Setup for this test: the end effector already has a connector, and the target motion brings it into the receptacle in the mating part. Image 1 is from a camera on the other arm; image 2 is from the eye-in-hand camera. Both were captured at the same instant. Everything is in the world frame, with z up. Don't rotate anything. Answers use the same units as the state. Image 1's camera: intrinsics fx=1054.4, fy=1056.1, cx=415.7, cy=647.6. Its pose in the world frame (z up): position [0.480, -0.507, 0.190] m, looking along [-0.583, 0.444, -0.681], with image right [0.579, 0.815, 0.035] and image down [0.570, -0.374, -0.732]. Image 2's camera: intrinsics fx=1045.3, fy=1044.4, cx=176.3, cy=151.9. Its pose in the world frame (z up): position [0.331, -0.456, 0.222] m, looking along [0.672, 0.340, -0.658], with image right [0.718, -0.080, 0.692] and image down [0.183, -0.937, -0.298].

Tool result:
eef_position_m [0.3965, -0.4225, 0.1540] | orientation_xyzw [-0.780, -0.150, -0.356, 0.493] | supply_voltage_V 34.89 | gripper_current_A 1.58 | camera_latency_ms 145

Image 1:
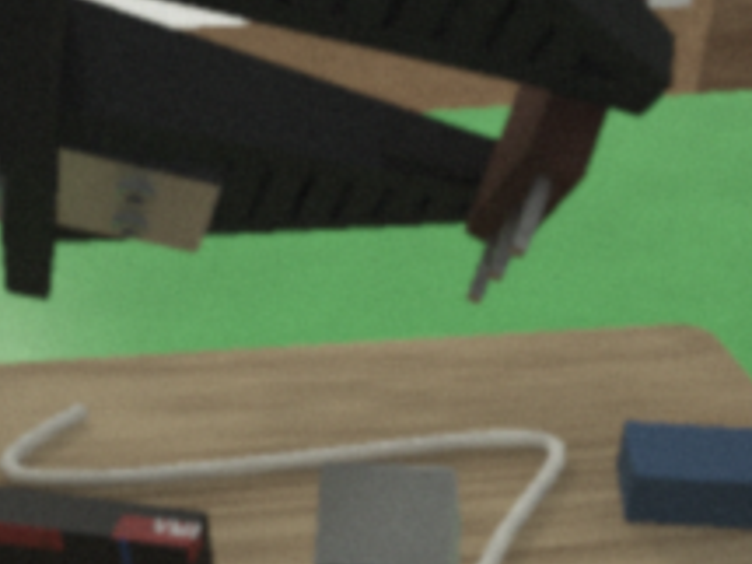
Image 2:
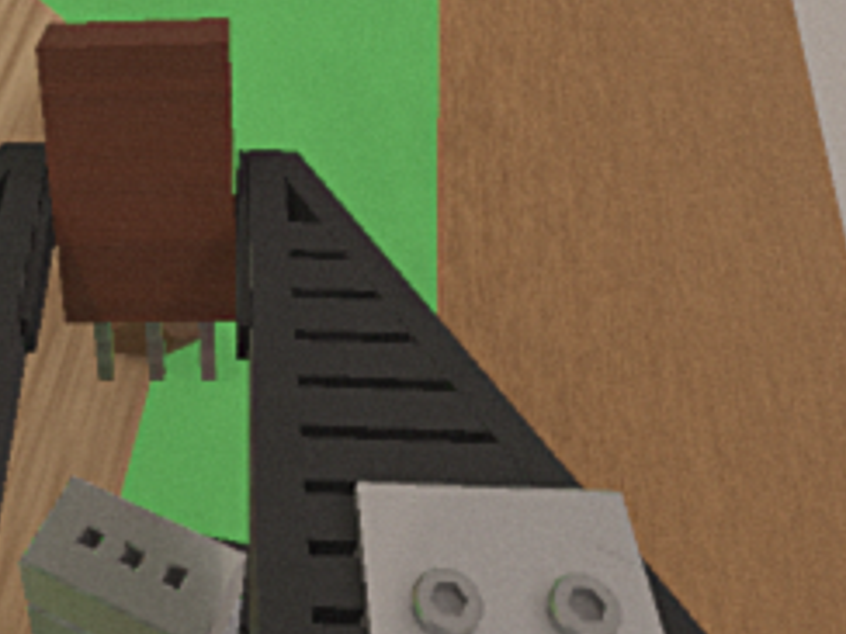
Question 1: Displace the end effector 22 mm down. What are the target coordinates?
[0.3965, -0.4225, 0.1320]

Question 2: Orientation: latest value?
[-0.780, -0.150, -0.356, 0.493]
